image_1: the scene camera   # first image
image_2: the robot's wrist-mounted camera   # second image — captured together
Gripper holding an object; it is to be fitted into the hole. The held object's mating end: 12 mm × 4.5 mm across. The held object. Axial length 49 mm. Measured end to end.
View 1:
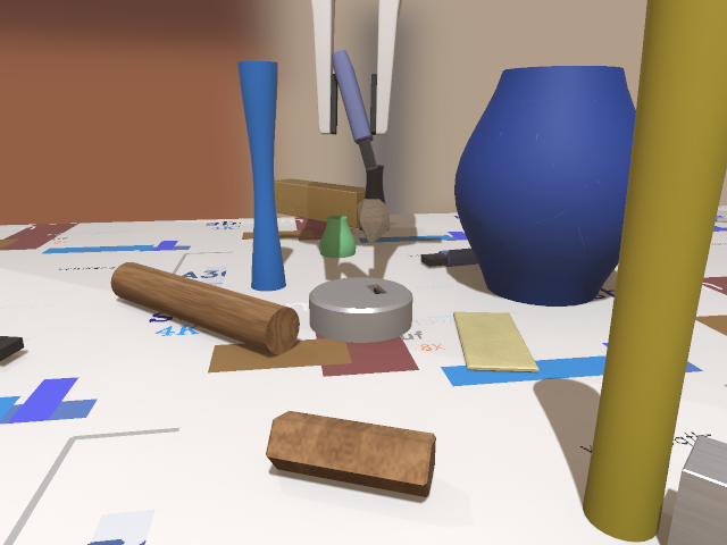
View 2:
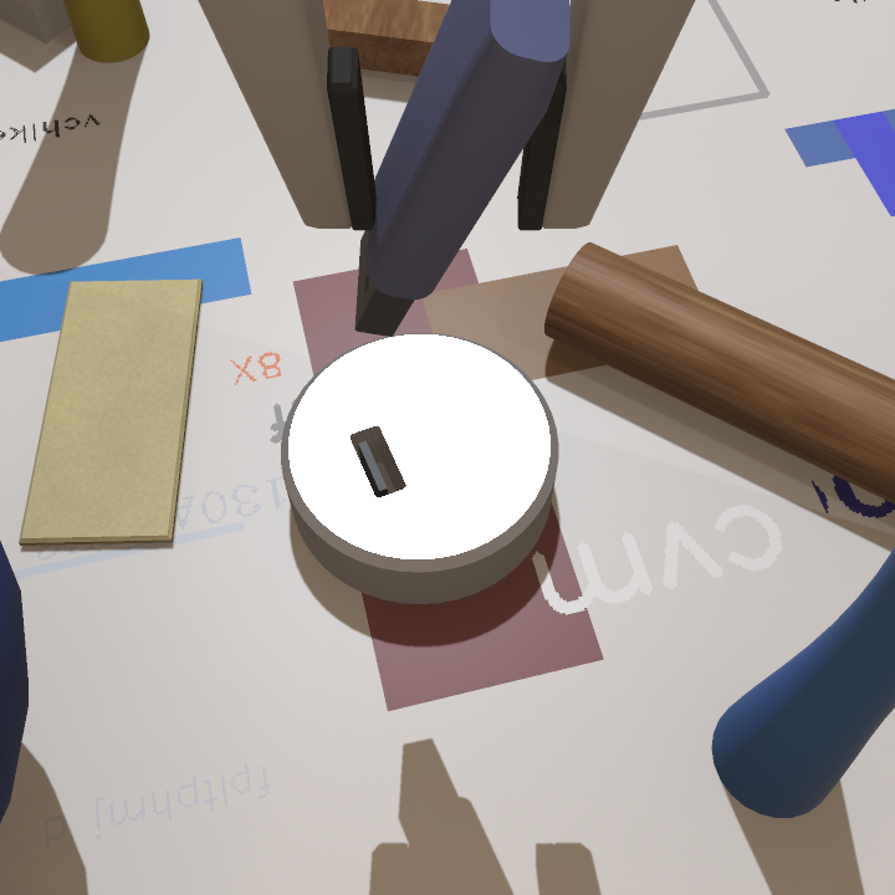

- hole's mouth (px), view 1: (376, 289)
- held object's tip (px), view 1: (371, 168)
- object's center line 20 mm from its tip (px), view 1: (359, 122)
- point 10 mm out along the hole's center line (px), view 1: (376, 267)
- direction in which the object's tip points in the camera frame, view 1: [0.27, 0.96, 0.06]
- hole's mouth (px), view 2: (377, 461)
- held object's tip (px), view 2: (376, 288)
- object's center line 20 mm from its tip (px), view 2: (423, 197)
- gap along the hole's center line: 0.053 m
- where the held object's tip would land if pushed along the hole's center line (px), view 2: (395, 499)
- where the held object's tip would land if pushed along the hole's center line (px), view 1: (371, 284)
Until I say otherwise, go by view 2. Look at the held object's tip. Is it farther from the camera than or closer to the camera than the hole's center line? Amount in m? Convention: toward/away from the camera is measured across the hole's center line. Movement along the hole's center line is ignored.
0.007 m closer
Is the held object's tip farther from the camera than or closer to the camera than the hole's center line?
closer
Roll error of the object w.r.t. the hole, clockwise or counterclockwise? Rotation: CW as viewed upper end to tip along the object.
clockwise
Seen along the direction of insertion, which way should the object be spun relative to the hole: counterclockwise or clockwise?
It should be spun counterclockwise.
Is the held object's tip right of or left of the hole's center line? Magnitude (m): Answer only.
0.002 m right
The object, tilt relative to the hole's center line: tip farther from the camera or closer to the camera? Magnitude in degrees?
13.3° farther
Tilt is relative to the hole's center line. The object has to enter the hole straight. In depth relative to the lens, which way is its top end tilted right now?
Toward the lens
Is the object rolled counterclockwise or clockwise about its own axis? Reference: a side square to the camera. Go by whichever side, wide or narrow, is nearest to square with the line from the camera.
counterclockwise
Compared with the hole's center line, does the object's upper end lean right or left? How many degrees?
15.5° right
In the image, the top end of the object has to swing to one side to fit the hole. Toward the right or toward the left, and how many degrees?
Toward the left, 15.5°
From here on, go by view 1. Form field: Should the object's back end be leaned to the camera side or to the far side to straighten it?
The back end should be leaned 12.6° to the camera side.
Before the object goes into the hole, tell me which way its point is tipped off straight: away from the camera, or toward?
Toward
